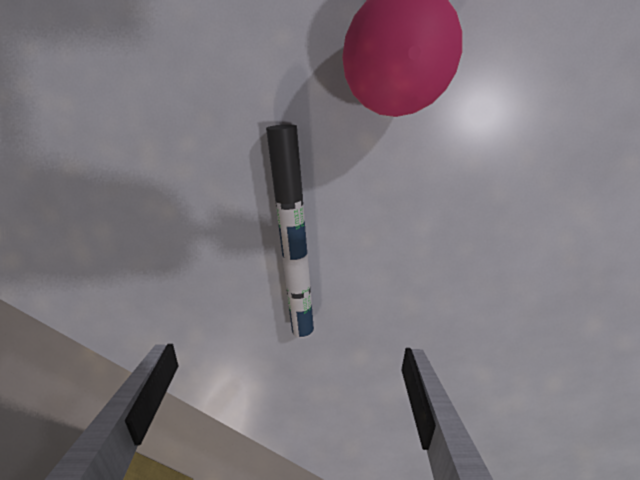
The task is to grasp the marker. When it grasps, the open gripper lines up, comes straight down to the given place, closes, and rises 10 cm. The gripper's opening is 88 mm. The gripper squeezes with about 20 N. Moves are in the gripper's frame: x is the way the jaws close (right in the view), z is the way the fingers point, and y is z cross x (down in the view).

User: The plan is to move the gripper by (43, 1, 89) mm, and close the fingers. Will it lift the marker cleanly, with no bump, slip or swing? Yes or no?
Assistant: No

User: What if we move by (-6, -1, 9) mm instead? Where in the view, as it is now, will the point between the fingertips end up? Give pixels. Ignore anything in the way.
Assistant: (276, 337)

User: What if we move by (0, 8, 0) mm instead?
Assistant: (290, 369)
